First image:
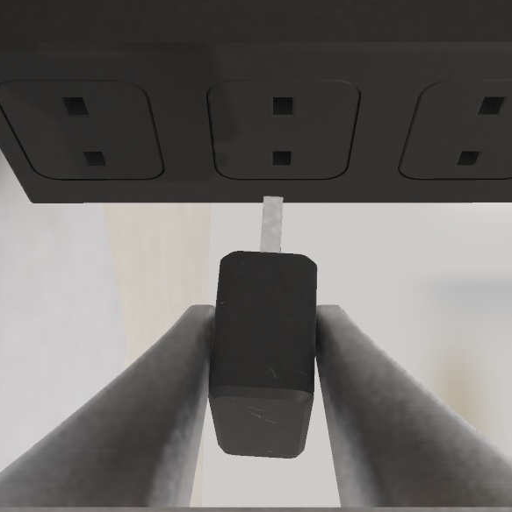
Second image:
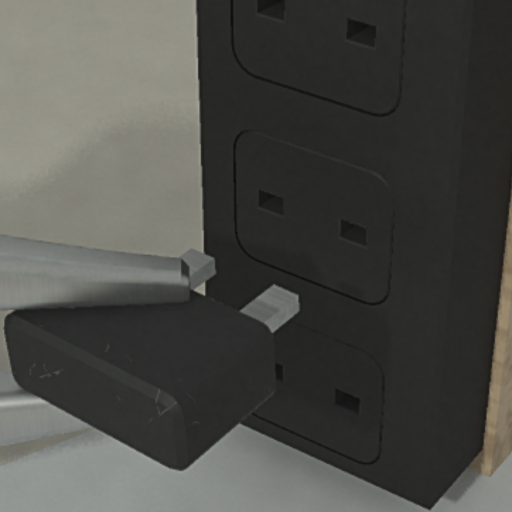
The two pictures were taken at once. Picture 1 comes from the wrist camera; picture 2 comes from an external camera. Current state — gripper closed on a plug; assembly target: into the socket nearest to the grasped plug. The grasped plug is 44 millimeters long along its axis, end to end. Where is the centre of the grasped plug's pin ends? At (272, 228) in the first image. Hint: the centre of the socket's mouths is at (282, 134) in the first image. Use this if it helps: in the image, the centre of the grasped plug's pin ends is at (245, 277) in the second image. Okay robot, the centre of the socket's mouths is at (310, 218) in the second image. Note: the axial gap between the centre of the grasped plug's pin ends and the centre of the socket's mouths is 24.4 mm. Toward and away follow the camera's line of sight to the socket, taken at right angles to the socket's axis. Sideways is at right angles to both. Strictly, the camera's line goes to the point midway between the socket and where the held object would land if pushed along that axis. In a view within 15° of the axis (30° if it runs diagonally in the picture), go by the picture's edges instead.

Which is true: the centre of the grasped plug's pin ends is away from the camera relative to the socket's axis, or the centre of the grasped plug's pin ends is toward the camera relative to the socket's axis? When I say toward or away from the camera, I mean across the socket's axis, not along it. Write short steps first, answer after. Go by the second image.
The second image: tip at (245, 277), socket at (310, 218)
The first image: tip at (272, 228), socket at (282, 134)
Let g be the gap along the axis, d the offset away from the second image's camera, and s the offset downward in the second image
s ≈ 2.1 mm
In the second image it looks 18.1 mm out along the axis: 0.7 g + 0.71 d = 18.1
In the first image it looks 20.6 mm out along the axis: 0.83 g - 0.39 d + 0.4 s = 20.6
Solving: g = 24.5 mm, d = 1.4 mm
So: away
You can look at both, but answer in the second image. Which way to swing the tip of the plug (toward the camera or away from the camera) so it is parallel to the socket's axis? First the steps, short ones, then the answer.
If it were straight, the plug would be seen about 49° from end-on
It's seen about 53° from end-on
Its back end leans 53 - 49 = 4° away from the camera, so its tip points toward the camera
So: away
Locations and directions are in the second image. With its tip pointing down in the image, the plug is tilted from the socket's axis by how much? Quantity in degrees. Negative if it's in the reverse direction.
0
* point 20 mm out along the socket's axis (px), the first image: (283, 209)
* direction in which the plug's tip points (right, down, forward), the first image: [0.06, -0.85, 0.52]
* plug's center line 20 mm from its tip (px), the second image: (179, 327)
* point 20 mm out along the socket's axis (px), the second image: (255, 257)
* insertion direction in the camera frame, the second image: [0.50, -0.42, 0.76]
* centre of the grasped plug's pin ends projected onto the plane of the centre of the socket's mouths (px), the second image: (313, 228)
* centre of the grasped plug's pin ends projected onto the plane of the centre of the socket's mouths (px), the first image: (272, 136)
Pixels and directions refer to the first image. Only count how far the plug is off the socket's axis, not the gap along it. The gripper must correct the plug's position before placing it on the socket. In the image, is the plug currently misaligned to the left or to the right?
To the left
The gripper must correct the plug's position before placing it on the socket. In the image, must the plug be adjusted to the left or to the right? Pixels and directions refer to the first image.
To the right
